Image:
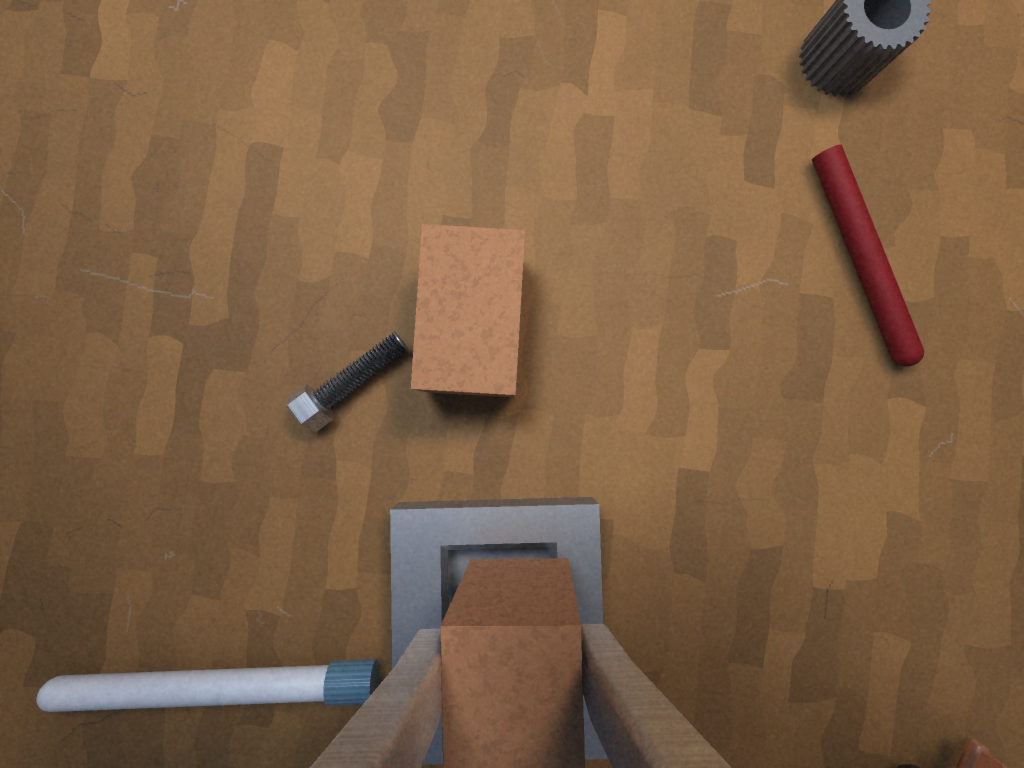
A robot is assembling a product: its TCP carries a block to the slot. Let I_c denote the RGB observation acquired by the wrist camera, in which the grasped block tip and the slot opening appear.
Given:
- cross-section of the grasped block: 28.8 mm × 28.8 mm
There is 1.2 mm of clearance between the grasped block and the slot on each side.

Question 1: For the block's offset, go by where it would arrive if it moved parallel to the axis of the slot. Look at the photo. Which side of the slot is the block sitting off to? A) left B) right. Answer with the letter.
B
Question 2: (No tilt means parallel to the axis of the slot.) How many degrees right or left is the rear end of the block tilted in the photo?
4° left.
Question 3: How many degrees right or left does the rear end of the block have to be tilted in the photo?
4° right.
